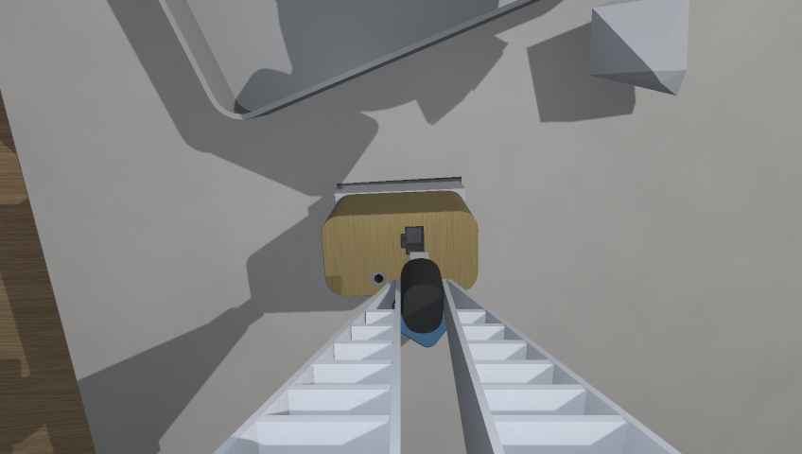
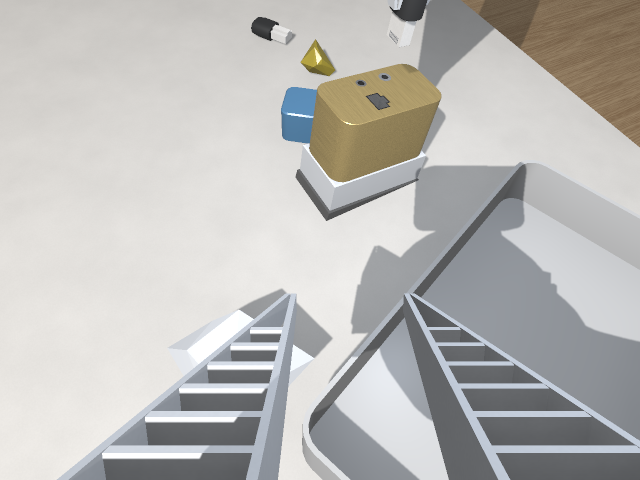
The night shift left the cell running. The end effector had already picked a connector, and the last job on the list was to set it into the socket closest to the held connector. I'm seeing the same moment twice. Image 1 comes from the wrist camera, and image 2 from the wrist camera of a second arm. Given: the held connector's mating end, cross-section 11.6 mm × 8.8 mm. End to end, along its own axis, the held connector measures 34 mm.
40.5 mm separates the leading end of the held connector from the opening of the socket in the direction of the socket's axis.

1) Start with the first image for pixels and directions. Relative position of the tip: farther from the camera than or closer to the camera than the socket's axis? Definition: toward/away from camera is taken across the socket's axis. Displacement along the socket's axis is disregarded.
Closer
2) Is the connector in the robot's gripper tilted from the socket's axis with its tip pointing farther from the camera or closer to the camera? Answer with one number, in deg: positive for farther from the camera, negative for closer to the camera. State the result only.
0
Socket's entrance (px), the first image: (414, 240)
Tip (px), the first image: (418, 266)
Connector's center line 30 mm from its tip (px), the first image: (422, 303)
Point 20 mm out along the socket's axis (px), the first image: (416, 255)
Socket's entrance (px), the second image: (377, 101)
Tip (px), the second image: (397, 40)
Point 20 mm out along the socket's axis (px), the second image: (385, 71)
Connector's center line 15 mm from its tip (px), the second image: (405, 12)
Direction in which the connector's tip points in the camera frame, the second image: [-0.13, 0.60, 0.79]
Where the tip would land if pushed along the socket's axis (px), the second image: (380, 104)
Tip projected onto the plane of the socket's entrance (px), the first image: (415, 233)
